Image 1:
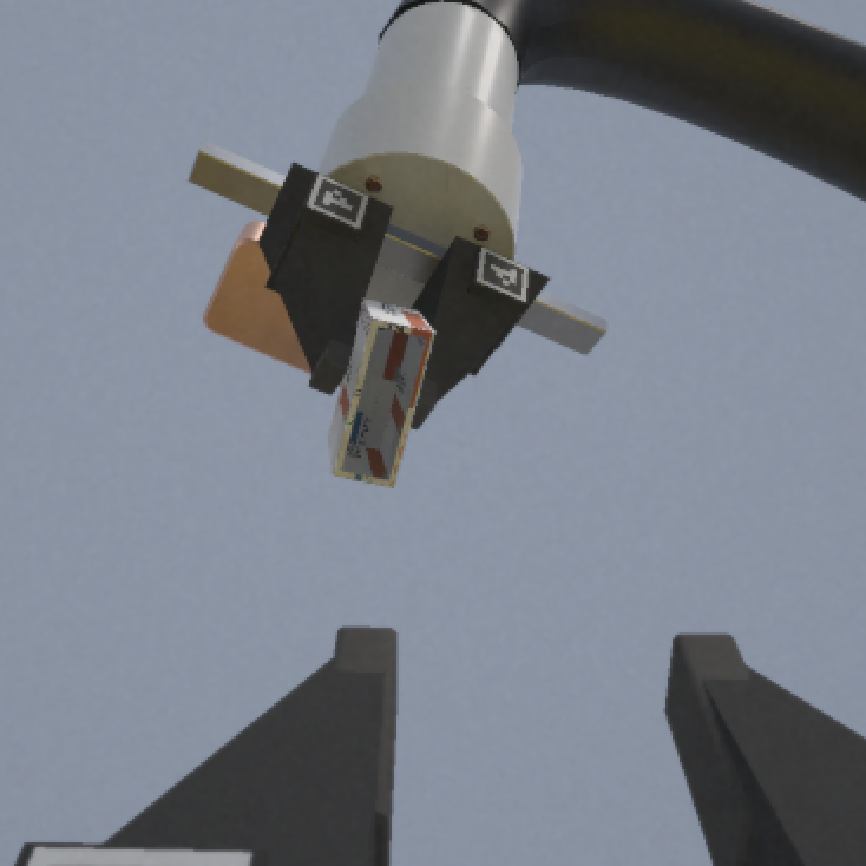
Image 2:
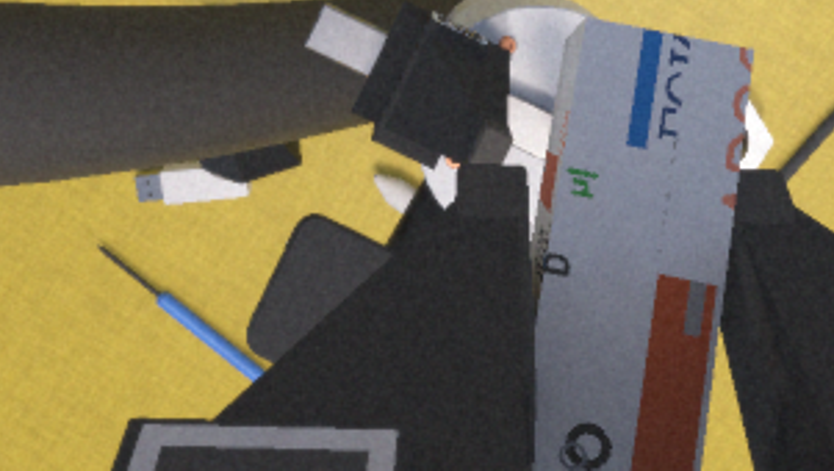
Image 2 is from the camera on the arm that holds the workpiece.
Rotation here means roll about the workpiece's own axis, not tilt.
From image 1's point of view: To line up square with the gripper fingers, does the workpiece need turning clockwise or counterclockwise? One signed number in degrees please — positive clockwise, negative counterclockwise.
10
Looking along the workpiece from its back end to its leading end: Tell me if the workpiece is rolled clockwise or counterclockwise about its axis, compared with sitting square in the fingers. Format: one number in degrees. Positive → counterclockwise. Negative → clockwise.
-10
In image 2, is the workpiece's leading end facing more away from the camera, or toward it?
Away
